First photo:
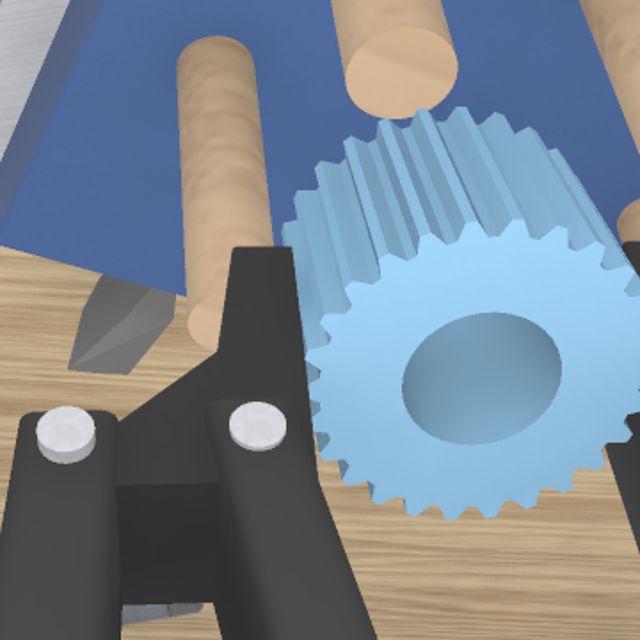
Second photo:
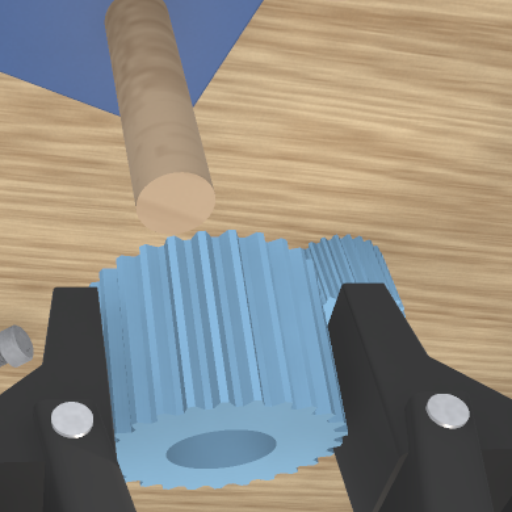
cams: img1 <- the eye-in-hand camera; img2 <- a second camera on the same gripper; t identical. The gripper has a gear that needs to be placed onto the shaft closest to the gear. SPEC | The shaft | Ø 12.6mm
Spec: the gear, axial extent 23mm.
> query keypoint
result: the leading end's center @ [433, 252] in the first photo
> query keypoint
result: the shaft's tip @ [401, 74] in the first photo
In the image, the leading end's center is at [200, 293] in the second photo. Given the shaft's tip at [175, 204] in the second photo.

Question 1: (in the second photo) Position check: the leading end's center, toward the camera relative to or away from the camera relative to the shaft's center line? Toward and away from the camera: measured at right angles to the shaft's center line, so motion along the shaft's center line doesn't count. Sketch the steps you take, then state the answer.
The second photo: leading end at [200, 293], shaft at [175, 204]
The first photo: leading end at [433, 252], shaft at [401, 74]
Let g be the gap along the axis, d the offset away from the second photo's camera, and s the offset to the right in the second photo
s ≈ 0.7 mm
In the second photo it looks 12.7 mm out along the axis: 0.66 g + 0.76 d = 12.7
In the first photo it looks 18.1 mm out along the axis: 0.62 g - 0.78 d - 0.01 s = 18.1
Solving: g = 24.0 mm, d = -4.1 mm
Answer: toward
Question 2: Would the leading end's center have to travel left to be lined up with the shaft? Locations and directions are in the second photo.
yes
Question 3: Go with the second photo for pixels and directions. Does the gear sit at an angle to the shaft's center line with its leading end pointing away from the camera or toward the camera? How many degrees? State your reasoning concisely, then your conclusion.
If it were straight, the gear would be seen about 46° from end-on
It's seen about 61° from end-on
Its tail end leans 61 - 46 = 15° away from the camera, so its leading end points toward the camera
Answer: toward, 15°
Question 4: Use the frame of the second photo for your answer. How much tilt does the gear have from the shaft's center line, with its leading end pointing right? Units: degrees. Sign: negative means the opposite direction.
4
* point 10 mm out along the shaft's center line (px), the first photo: [414, 132]
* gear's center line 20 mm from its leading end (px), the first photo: [474, 360]
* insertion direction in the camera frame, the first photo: [-0.06, -0.75, 0.66]
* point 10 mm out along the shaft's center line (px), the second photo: [184, 246]
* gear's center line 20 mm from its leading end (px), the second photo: [217, 427]
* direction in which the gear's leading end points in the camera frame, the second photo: [-0.06, -0.90, 0.44]
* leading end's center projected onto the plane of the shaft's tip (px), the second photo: [176, 183]
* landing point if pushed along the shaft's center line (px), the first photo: [400, 103]
